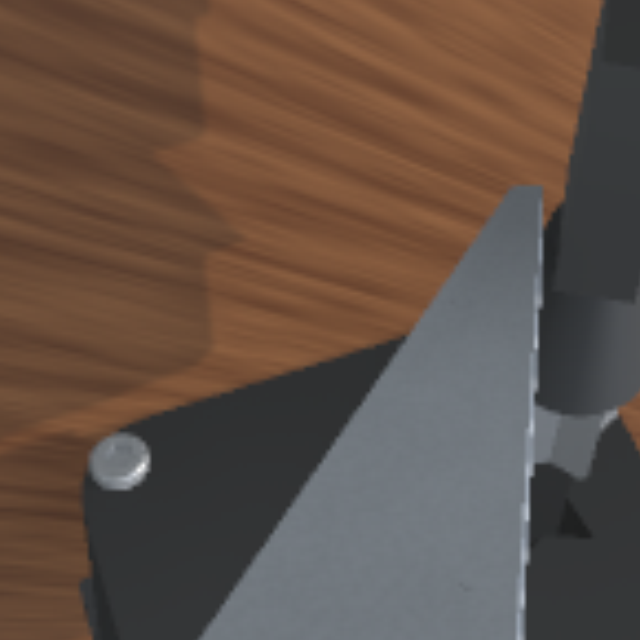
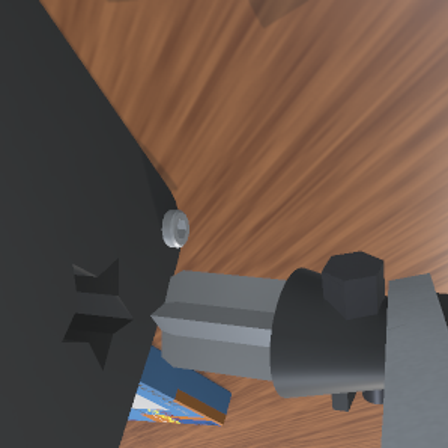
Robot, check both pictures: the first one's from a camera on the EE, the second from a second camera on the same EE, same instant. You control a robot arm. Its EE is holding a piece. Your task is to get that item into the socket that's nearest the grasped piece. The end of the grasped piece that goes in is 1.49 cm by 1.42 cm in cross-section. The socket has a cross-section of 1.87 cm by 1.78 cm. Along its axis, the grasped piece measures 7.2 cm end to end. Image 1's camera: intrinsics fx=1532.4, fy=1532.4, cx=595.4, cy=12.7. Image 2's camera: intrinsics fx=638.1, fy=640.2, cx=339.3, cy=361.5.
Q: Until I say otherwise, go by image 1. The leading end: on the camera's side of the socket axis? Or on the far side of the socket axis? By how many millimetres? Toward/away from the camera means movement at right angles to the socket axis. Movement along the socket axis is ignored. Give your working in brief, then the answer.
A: Image 1: leading end at (551, 435), socket at (524, 499)
Image 2: leading end at (172, 318), socket at (99, 311)
Let g be the gap along the axis, d the offset away from image 1's camera, and s the offset to the right in image 1
s ≈ 1.4 mm
In image 1 it looks 8.0 mm out along the axis: 0.52 g + 0.86 d - 0.01 s = 8.0
In image 2 it looks 10.9 mm out along the axis: 0.82 g + 0.49 d + 0.29 s = 10.9
Solving: g = 11.3 mm, d = 2.5 mm
Final answer: 2.5 mm to the far side
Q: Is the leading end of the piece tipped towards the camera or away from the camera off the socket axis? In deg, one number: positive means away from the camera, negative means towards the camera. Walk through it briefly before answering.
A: Leading end at (551, 435)
50 mm back along its center line: (615, 167)
If it were straight, that would be at (617, 159)
The difference has a component of 8.4 px towards the camera
At about 7.26 px/mm, that's 8.4 / 7.26 = 1.2 mm
Its back end leans asin(1.2 / 50) = 1° that way, so its leading end points away from the camera
Final answer: 1
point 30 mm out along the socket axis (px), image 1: (556, 359)
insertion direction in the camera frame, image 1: [-0.15, 0.74, 0.66]
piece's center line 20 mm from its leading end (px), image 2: (291, 332)
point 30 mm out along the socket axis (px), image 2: (278, 330)
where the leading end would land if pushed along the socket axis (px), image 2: (111, 311)
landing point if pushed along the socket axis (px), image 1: (540, 483)
